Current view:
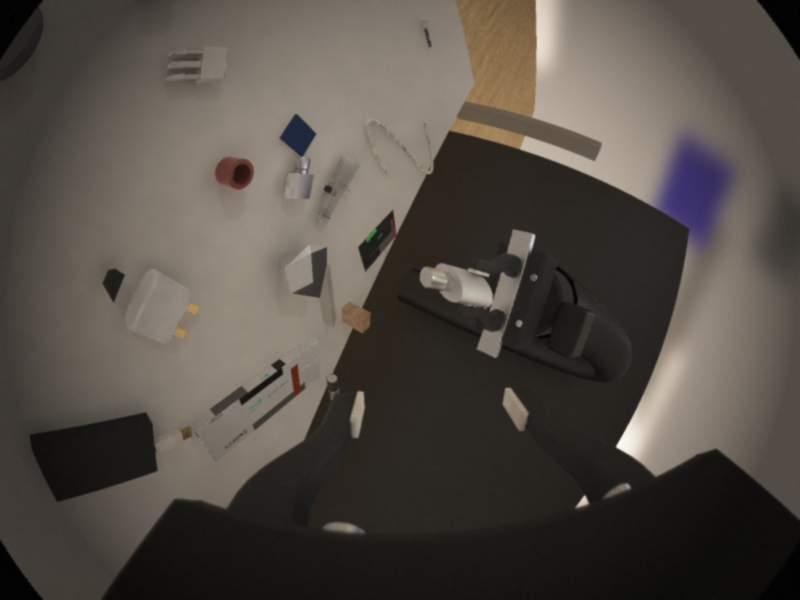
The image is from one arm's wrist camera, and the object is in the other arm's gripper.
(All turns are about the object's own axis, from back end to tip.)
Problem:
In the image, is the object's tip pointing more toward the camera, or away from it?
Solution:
Toward

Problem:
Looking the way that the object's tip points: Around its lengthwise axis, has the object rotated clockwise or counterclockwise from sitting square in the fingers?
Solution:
Counterclockwise

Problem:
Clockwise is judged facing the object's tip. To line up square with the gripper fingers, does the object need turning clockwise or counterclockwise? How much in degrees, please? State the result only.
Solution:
Counterclockwise, 19.8°

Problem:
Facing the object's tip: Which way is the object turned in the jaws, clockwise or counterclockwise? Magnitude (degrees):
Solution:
Clockwise, 19.8°

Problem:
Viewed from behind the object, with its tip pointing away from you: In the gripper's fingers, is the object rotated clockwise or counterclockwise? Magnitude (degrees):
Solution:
Counterclockwise, 19.8°
